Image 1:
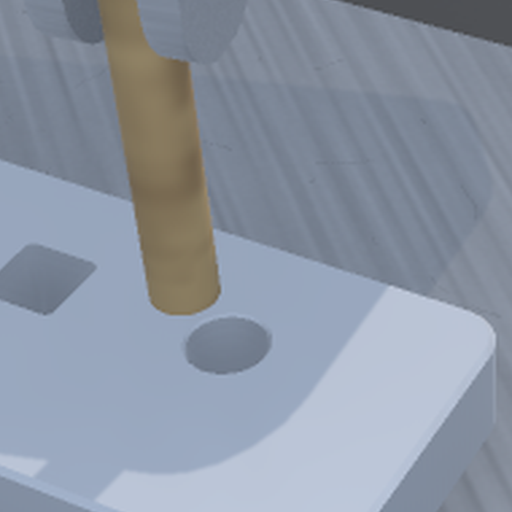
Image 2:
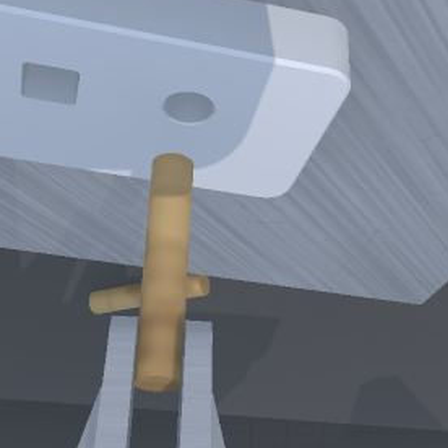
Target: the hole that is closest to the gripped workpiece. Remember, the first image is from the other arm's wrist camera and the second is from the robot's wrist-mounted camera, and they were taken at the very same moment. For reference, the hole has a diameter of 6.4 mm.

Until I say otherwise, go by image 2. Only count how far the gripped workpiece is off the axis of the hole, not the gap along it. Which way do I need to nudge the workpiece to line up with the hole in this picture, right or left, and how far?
Right, 1 mm
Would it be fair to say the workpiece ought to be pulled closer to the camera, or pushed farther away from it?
pulled
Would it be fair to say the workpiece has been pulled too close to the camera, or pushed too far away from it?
pushed
